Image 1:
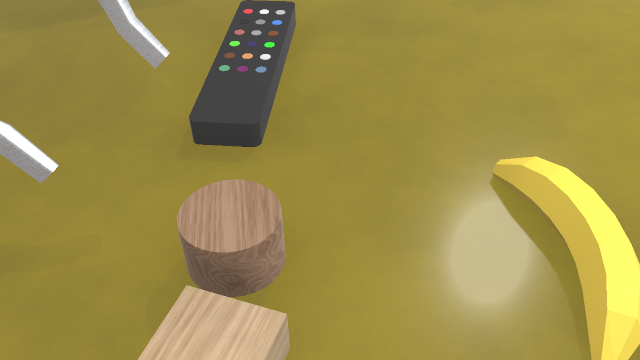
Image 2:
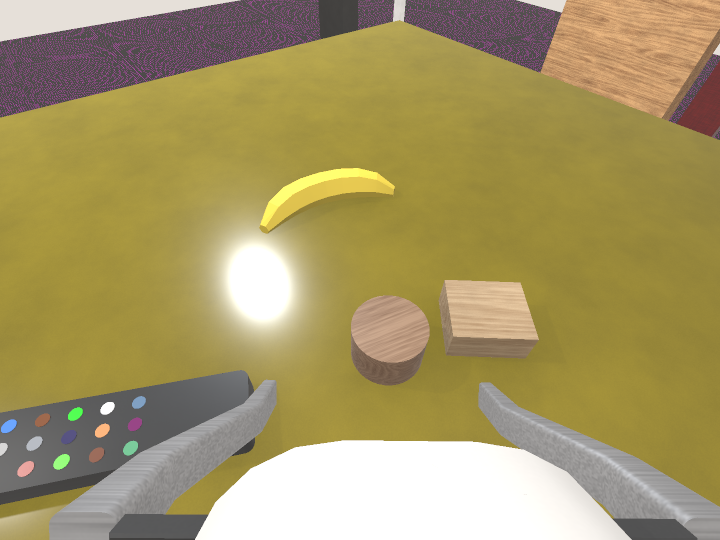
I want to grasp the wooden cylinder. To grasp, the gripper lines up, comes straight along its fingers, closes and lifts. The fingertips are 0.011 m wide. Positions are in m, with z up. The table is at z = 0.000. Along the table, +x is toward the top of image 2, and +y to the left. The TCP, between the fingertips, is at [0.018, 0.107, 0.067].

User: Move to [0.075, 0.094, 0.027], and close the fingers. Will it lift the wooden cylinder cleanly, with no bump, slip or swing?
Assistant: Yes.

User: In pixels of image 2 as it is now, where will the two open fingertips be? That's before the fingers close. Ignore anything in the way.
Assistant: [322, 328] and [463, 330]

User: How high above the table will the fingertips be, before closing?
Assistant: 0.027 m

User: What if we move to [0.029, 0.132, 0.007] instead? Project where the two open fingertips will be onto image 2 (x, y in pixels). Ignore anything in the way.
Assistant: [252, 416] and [404, 418]

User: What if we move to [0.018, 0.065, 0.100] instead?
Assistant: [381, 356] and [618, 359]

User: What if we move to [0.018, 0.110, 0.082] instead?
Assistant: [264, 377] and [481, 380]

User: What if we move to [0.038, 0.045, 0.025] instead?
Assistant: [408, 390] and [565, 392]

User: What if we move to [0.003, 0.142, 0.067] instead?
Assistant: [182, 428] and [398, 431]

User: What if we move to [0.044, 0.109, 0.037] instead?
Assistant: [289, 367] and [450, 370]

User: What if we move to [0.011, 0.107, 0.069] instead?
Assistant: [273, 408] and [483, 411]
